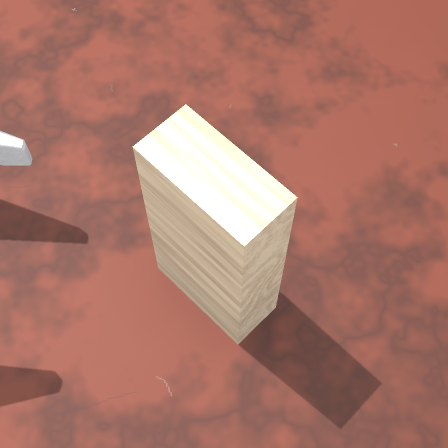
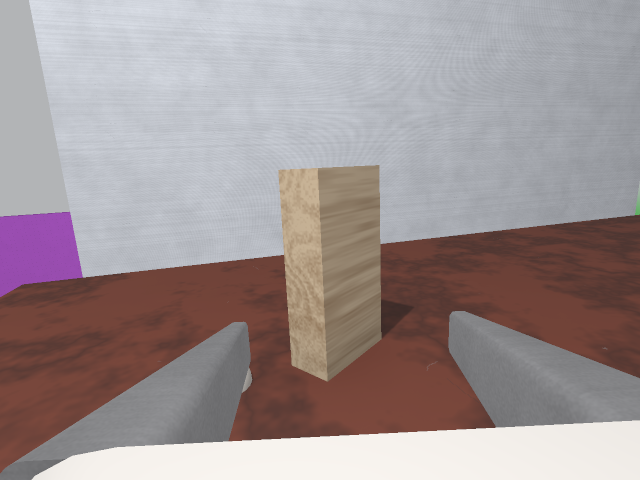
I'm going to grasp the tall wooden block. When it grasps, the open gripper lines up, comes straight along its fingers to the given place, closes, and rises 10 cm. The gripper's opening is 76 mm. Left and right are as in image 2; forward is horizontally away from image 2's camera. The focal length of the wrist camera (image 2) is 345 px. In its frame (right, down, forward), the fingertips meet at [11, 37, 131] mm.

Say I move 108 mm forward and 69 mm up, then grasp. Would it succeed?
Yes.
